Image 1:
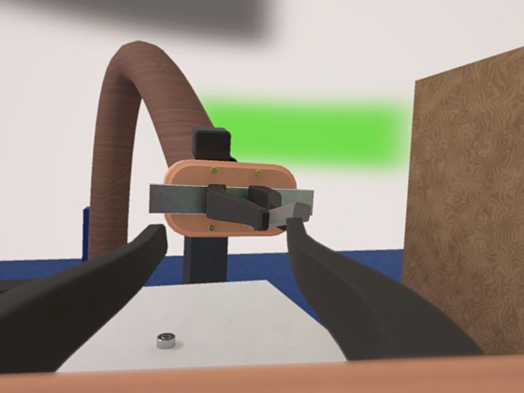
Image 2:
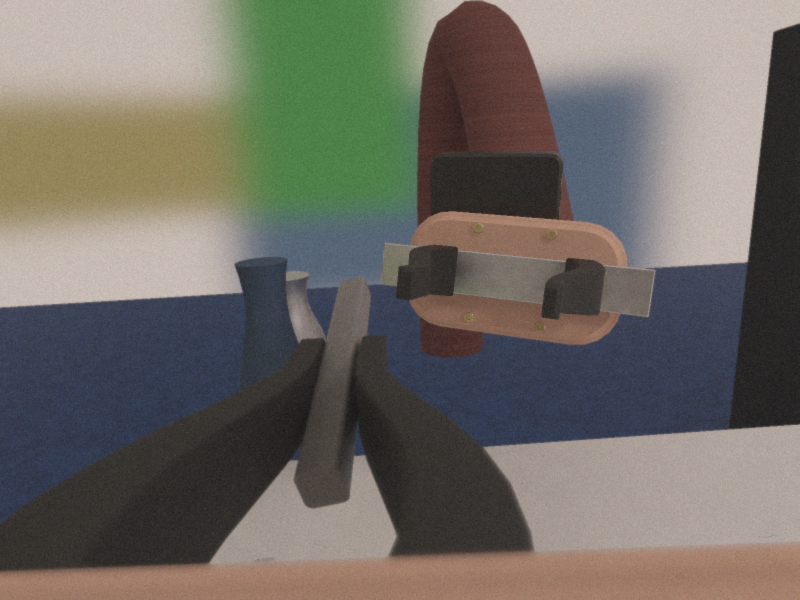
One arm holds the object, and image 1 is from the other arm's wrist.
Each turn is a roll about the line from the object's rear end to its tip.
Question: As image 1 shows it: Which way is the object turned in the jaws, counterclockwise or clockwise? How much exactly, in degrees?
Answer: Clockwise, 12°

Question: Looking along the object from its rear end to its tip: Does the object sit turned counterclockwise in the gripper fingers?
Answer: Yes

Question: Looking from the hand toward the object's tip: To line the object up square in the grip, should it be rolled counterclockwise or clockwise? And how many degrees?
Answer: Clockwise, 12°
